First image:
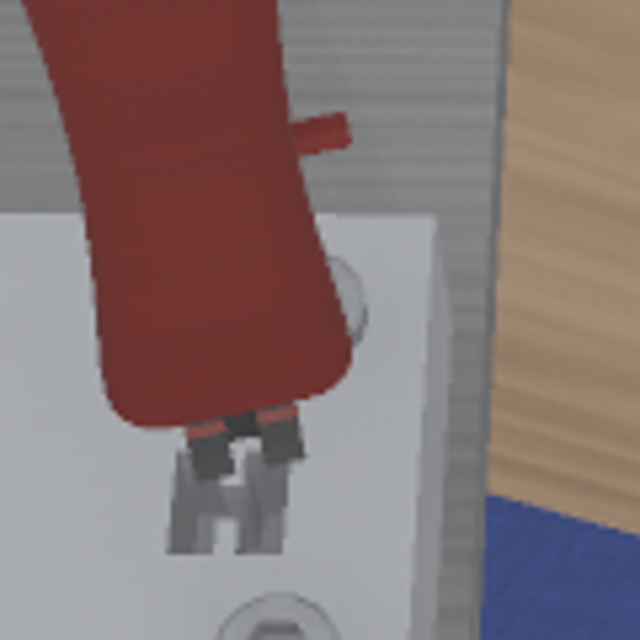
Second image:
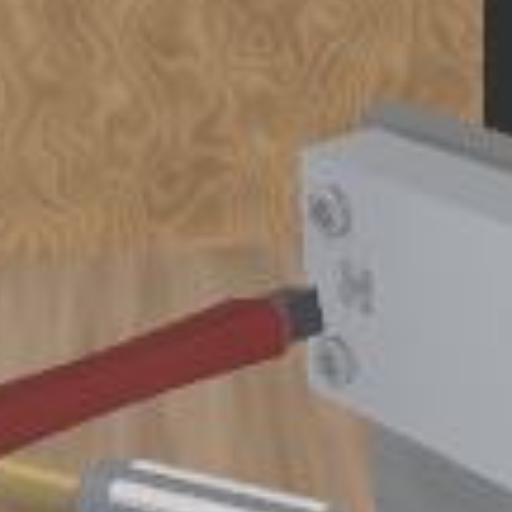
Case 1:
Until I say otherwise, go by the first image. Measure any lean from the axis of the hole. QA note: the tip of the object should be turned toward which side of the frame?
Right

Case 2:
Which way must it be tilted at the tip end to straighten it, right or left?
right

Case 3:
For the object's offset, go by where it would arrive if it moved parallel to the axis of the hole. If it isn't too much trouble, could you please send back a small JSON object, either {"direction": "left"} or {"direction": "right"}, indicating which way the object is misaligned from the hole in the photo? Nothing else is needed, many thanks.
{"direction": "right"}

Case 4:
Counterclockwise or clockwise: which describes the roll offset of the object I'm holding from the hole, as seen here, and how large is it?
Counterclockwise, 16°.

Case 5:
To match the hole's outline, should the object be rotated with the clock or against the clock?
with
